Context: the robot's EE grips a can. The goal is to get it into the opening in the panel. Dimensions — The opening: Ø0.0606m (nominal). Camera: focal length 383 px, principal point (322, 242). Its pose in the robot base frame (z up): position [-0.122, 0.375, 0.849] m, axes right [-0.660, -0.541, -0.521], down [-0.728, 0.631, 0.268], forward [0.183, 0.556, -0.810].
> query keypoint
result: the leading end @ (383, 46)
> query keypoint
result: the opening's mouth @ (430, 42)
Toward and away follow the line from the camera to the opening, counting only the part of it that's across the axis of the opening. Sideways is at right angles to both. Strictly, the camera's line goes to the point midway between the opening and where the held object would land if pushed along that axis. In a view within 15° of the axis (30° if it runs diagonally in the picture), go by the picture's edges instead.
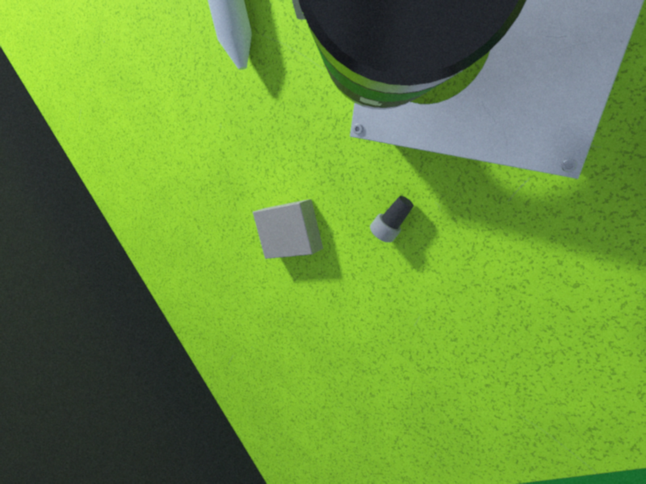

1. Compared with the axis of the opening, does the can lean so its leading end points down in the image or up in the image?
down

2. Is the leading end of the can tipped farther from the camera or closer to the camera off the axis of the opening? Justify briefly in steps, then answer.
Leading end at (383, 46)
50 mm back along its center line: (395, 8)
If it were straight, that would be at (321, 23)
The difference has a component of 56.2 px closer to the camera
At about 2.88 px/mm, that's 56.2 / 2.88 = 19.5 mm
Its rear end leans asin(19.5 / 50) = 23° that way, so its leading end points farther from the camera
Answer: farther

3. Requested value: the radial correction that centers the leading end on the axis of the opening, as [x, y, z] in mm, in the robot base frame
[1.9, -9.1, 0.0]

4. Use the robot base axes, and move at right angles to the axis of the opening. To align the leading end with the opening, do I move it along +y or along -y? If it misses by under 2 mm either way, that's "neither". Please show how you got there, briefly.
Move down in the image ≈ -9.3 mm, along [-0.25, 0.97, 0.00]
Move farther from the camera ≈ -0.5 mm, along [0.97, 0.25, 0.00]
y: -9.3 × 0.97 + -0.5 × 0.25 = -9.1 mm
Answer: -y

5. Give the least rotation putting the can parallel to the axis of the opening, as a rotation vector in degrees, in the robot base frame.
[-19, 19, 0]

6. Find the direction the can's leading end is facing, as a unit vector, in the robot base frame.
[0.32, 0.32, -0.89]

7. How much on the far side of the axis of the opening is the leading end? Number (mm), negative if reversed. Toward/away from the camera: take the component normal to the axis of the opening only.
0.5

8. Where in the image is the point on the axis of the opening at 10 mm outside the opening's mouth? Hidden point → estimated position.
(424, 39)

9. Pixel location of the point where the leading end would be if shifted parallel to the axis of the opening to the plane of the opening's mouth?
(421, 60)

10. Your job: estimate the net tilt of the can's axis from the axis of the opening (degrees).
27 deg
